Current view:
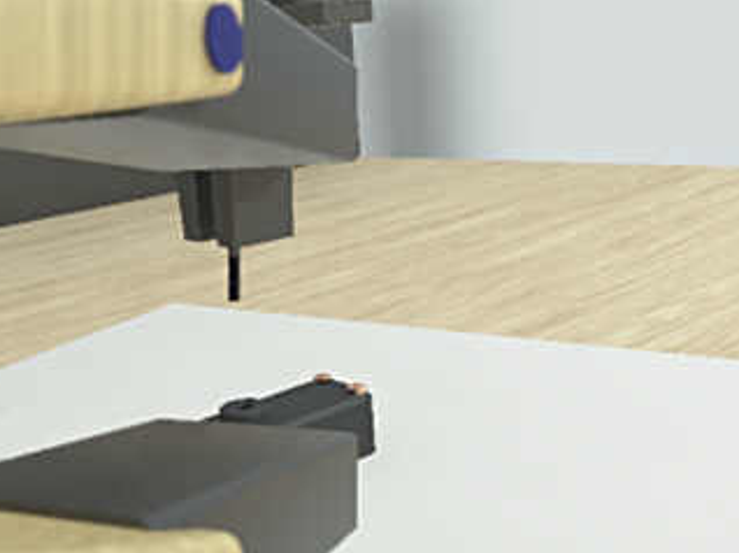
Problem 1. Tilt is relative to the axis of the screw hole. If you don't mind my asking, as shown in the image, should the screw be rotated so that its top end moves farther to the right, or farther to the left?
Its top end should move 5° farther to the left.
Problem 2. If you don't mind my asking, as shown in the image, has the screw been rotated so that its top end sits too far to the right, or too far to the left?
Its top end sits 5° too far to the right.
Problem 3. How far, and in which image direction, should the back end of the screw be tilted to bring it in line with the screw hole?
5° to the left
